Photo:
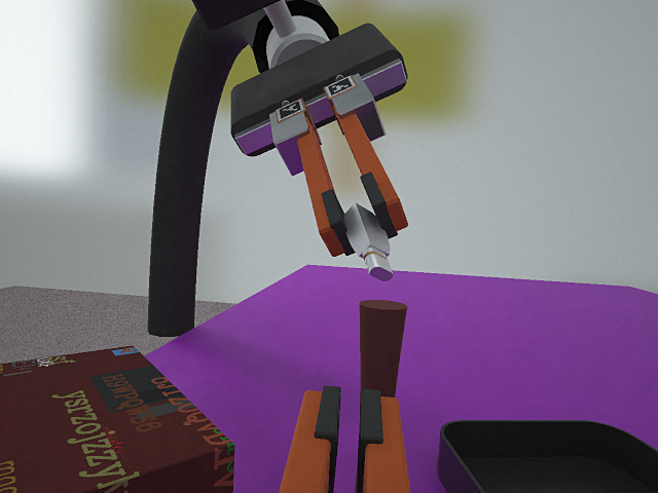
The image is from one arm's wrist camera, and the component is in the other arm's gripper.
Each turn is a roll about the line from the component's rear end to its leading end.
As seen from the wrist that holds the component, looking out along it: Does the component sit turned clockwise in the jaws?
yes
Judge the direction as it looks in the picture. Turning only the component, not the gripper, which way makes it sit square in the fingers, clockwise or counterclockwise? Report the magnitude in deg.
clockwise, 30°
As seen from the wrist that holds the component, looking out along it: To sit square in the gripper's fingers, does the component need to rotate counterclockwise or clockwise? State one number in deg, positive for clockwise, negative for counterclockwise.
-30
